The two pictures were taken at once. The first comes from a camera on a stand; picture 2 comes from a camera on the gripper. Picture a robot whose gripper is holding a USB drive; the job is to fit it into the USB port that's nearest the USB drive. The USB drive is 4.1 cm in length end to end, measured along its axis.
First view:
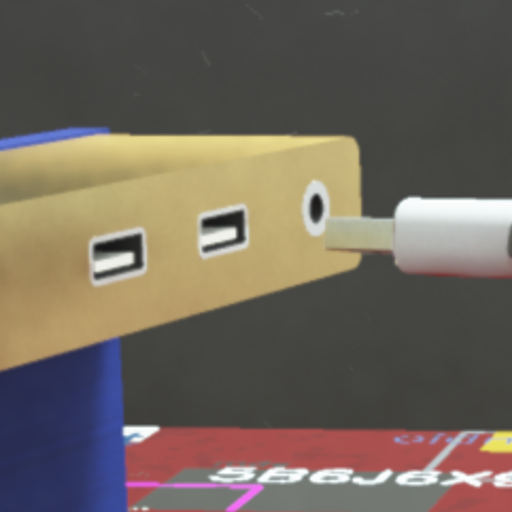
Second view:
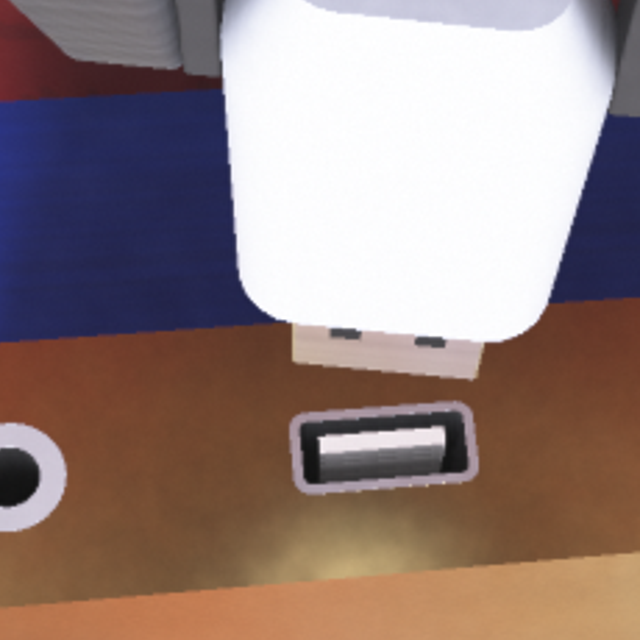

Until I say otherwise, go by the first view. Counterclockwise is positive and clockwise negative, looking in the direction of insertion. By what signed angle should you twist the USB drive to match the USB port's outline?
+10.5°
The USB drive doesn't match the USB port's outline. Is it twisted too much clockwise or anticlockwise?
clockwise
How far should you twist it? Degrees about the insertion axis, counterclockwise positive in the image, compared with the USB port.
+10.5
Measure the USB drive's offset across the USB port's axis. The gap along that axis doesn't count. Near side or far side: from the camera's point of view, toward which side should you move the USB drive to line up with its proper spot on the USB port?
Near side
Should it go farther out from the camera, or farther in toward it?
Farther in toward the camera, 0.7 mm.
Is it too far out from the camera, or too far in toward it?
Too far out from the camera, 0.7 mm.
